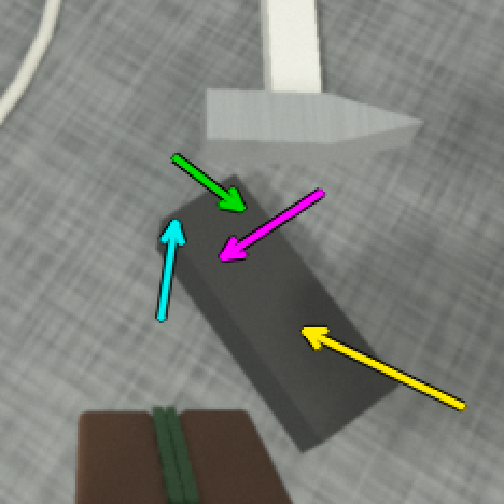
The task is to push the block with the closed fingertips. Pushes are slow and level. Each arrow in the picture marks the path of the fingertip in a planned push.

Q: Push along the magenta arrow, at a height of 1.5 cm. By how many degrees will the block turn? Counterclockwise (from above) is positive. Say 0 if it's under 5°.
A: 40
